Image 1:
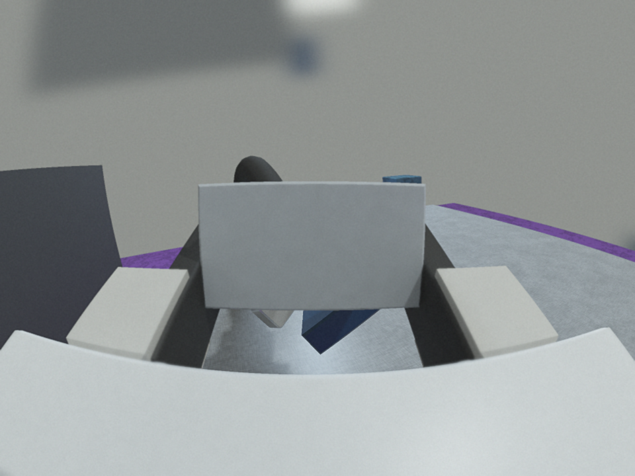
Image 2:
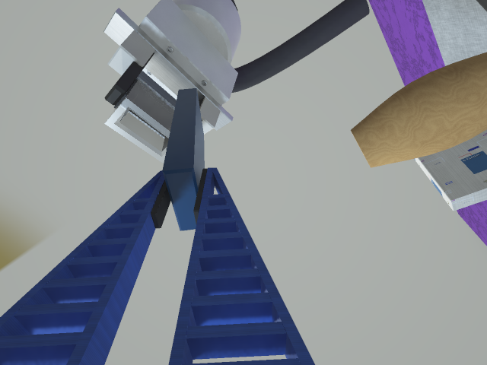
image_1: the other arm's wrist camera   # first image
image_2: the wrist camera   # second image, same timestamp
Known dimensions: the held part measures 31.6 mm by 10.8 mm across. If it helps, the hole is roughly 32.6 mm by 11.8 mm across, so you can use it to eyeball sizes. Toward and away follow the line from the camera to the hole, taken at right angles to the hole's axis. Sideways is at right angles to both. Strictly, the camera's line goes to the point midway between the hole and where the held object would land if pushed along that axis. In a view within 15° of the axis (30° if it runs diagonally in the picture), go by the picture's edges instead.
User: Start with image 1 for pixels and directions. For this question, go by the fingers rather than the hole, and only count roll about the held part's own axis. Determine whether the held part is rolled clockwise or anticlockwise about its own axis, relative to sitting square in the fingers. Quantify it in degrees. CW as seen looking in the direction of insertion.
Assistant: 0°
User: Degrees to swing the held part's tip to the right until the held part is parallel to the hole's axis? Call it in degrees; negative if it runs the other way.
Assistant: 0
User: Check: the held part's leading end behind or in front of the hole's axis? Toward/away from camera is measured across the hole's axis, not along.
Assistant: Behind
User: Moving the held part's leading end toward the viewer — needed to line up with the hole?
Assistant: Yes
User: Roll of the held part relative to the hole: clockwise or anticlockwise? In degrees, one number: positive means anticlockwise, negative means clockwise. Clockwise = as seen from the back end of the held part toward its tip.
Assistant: -40
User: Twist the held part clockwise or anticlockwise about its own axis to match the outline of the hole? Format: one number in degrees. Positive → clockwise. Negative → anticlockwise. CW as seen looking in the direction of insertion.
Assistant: -40
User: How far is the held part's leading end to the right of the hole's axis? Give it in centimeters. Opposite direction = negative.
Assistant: 0.4
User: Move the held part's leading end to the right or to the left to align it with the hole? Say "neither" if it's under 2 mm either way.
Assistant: Left
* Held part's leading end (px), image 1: (345, 320)
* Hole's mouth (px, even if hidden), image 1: (311, 230)
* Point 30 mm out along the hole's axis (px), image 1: (311, 223)
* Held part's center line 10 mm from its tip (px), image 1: (342, 310)
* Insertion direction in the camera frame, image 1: [0.02, 0.12, -0.99]
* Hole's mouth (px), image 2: (146, 133)
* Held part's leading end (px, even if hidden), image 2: (192, 113)
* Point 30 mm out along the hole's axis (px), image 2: (137, 158)
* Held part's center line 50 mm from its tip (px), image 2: (189, 155)
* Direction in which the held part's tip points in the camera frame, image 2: [-0.13, -0.62, 0.77]
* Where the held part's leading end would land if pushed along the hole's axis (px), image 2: (192, 112)
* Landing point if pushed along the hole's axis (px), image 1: (345, 322)
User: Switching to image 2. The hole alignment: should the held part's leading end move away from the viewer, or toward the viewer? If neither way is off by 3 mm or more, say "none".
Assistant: Away
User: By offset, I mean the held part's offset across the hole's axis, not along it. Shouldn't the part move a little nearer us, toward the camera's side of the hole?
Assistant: No
